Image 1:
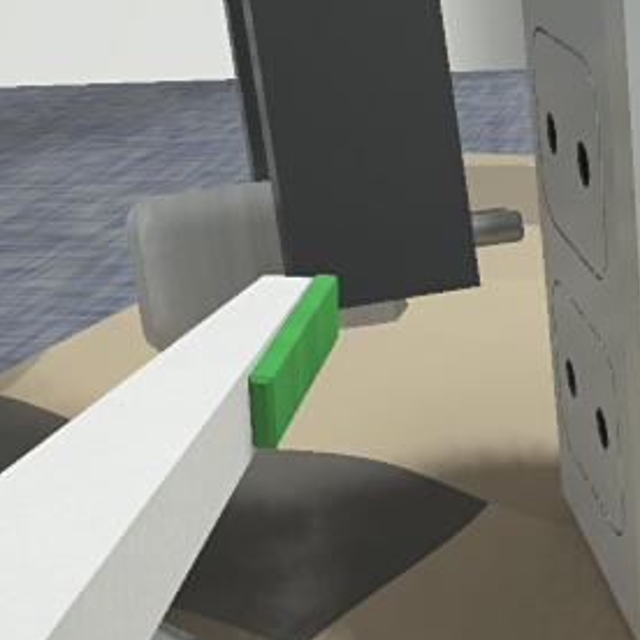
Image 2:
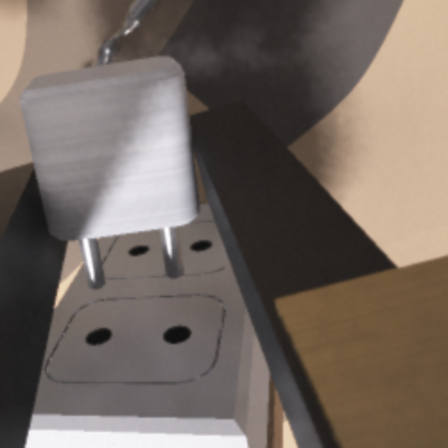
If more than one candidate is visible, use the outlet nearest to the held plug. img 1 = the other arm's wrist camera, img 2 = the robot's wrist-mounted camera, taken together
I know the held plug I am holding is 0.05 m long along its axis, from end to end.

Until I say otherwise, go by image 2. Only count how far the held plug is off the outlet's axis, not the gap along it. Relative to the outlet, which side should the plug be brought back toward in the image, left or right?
Left

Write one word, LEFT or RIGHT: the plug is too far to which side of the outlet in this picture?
RIGHT

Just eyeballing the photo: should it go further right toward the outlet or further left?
It should go further left.

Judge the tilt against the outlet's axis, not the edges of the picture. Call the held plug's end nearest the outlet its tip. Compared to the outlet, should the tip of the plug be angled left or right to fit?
Right.

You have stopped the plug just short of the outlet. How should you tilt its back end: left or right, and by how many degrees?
Left, 4°

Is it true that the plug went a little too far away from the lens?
Yes

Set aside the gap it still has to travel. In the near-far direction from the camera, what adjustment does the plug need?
Move it nearer the camera.

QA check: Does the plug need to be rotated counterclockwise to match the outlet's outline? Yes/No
No
